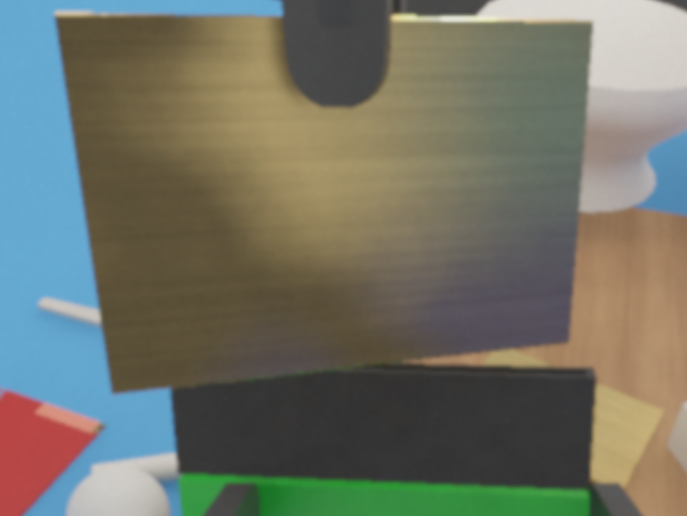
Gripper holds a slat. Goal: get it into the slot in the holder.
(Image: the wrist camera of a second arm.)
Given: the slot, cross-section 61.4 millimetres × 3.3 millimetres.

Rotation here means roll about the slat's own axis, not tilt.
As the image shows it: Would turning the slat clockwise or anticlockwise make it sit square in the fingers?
clockwise

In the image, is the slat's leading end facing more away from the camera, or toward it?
away

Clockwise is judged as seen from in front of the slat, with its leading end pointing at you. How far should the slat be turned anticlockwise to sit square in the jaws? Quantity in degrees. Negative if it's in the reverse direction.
25

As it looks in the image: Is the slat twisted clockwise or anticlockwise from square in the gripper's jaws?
anticlockwise
